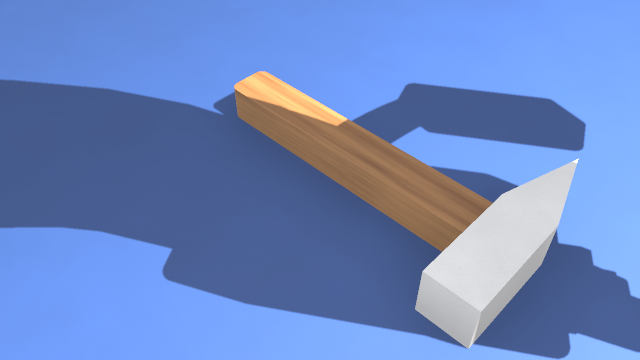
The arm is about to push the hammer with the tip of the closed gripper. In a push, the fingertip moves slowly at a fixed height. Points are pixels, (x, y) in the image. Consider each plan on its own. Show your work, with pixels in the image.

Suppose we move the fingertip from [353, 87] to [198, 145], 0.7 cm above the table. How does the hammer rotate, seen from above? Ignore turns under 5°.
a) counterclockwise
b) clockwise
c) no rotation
Center of mass: [485, 240]
Looking along the push, its line passes 14.1 cm right of the center of mass.
Pushing on the right turns it counterclockwise.
Answer: a

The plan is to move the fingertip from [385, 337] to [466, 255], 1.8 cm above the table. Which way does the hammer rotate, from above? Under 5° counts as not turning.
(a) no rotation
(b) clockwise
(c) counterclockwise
Center of mass: [485, 240]
The line of the push goes through the center of mass.
That leaves almost no lever to turn it.
Answer: a

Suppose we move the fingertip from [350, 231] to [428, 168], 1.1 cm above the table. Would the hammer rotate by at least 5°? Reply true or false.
Center of mass: [485, 240]
Looking along the push, its line passes 5.0 cm left of the center of mass.
Pushing on the left turns it clockwise.
Answer: true

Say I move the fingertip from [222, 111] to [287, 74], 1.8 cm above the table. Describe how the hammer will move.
Center of mass: [485, 240]
Looking along the push, its line passes 16.0 cm left of the center of mass.
Pushing on the left turns it clockwise.
Answer: It slides, and turns clockwise by about 15° (seen from above).

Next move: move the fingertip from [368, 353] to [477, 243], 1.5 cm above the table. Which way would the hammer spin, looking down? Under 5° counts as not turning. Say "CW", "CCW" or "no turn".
Center of mass: [485, 240]
Looking along the push, its line passes 0.1 cm left of the center of mass.
That leaves almost no lever to turn it.
Answer: no turn

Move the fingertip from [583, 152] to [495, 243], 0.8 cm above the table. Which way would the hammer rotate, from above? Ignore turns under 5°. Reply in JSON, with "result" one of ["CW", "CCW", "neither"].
Center of mass: [485, 240]
Looking along the push, its line passes 0.3 cm left of the center of mass.
The fingertip meets that side 74° from head-on, so it slides along it, and the force ends up left of the center of mass.
That turns it clockwise.
Answer: {"result": "CW"}
